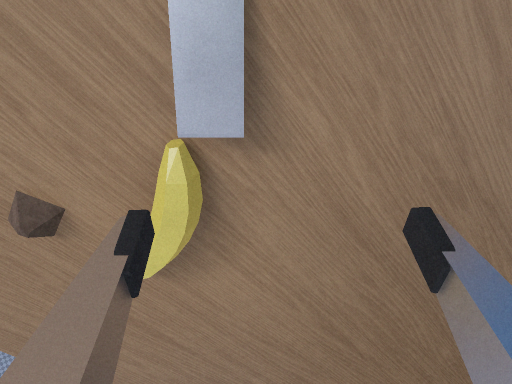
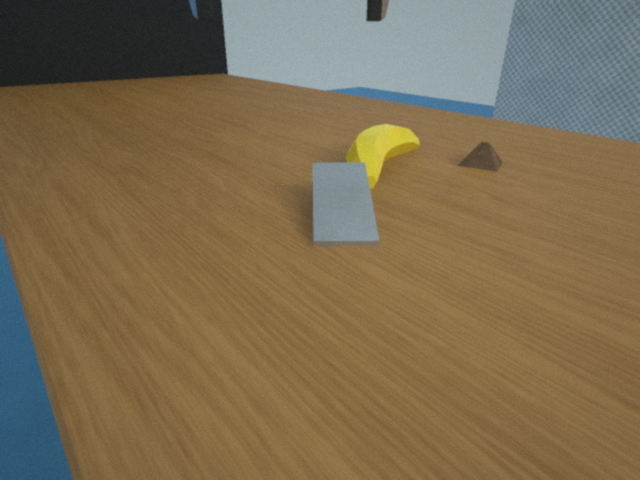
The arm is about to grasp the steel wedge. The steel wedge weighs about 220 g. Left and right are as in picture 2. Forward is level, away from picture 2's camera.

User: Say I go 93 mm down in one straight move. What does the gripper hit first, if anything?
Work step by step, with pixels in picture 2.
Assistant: Path of the gripper's tip: [290, 20] to [294, 197]
Height above the table: 99 mm to 7 mm
After 81 mm, a finger hits the steel wedge at [366, 174].
Answer: The steel wedge
